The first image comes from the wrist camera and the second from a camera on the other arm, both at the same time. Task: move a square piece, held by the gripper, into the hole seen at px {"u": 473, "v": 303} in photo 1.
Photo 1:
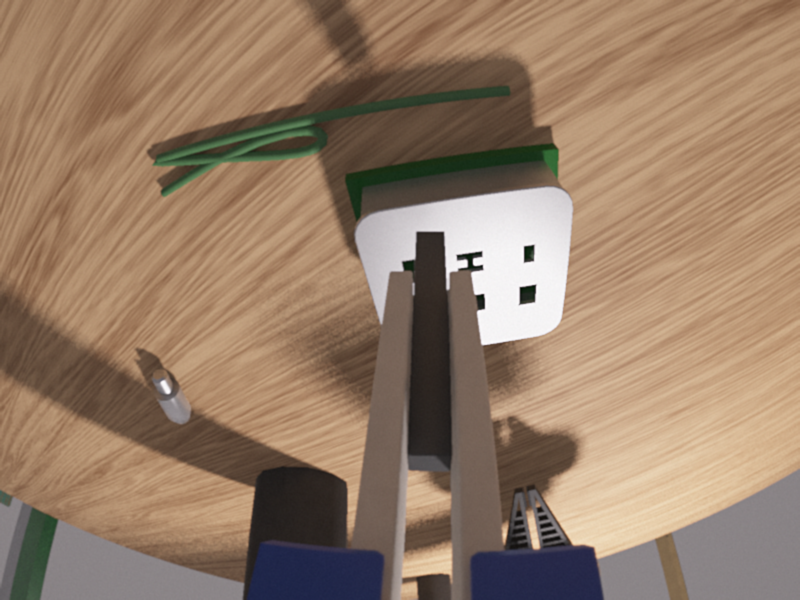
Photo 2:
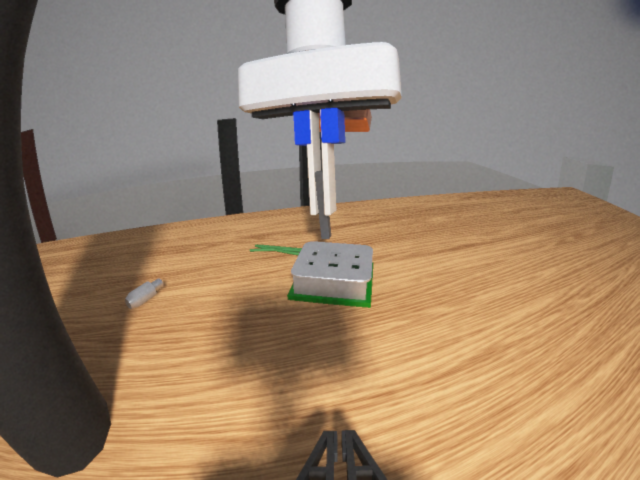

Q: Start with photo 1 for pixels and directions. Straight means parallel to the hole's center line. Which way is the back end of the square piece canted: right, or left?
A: It's canted left.
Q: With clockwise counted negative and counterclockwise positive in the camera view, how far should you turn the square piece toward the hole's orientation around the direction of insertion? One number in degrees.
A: +7.0°
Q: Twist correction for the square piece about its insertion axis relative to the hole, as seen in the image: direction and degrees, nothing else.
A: counterclockwise 7.0°
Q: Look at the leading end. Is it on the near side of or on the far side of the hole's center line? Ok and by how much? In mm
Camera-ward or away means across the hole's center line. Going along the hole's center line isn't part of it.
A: 37.2 mm to the near side
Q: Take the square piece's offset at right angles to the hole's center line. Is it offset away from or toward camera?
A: Toward
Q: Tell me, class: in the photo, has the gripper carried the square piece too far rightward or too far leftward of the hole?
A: It has carried it too far leftward.
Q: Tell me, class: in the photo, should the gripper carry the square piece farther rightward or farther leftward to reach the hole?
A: It should carry it farther rightward.
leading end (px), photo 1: (430, 241)
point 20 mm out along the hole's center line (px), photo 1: (483, 346)
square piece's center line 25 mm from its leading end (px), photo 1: (430, 305)
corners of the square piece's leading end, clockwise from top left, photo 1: (415, 230), (445, 230), (444, 252), (416, 252)
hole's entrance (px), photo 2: (333, 264)
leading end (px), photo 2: (326, 237)
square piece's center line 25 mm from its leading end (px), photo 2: (324, 213)
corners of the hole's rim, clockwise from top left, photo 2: (328, 261), (338, 262), (337, 267), (327, 266)
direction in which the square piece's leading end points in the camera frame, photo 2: [0.10, 0.90, 0.42]
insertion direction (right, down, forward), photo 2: [0.01, 0.91, 0.42]
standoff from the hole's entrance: 8.8 mm
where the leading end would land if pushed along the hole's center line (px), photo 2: (326, 245)
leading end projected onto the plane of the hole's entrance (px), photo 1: (427, 224)
